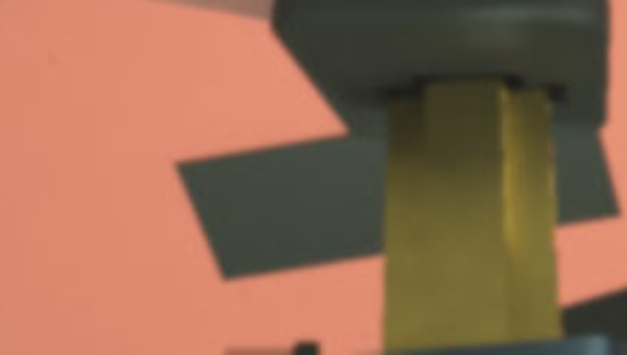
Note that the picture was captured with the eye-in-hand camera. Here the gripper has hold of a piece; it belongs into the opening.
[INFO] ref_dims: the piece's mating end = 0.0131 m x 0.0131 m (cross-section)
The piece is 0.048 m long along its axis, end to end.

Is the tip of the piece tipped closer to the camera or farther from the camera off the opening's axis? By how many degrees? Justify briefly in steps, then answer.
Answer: If it were straight, the piece would be seen about 77° from end-on
It's seen about 71° from end-on
Its rear end leans 77 - 71 = 6° closer to the camera, so its tip points farther from the camera
Answer: farther, 6°
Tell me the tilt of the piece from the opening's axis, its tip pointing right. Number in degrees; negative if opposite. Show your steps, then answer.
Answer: Tip at (471, 105)
10 mm back along its center line: (472, 231)
If it were straight, that would be at (466, 233)
The difference has a component of 5.8 px right
At about 12.57 px/mm, that's 5.8 / 12.57 = 0.5 mm
Its rear end leans asin(0.5 / 10) = 3° that way, so its tip points left
Answer: -3
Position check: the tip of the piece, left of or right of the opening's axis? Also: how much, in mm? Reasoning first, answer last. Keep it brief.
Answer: Tip at (471, 105), opening at (474, 99)
Gap along the axis ≈ 1.1 mm
Pushed straight in, it lands at (471, 92)
Its miss has a component of 3.2 px left
Scale that way ≈ 11.68 px/mm
Offset = 3.2 / 11.68 = 0.3 mm
Answer: left, 0.3 mm
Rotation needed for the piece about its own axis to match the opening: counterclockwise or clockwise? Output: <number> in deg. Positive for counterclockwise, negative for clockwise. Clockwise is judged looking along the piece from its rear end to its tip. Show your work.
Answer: Across its tip, its midline runs from (397, 110) to (544, 100)
Matched to the opening, that would run from (397, 110) to (544, 100)
So it's rolled about 0°
Answer: 0
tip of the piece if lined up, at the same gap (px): (474, 112)
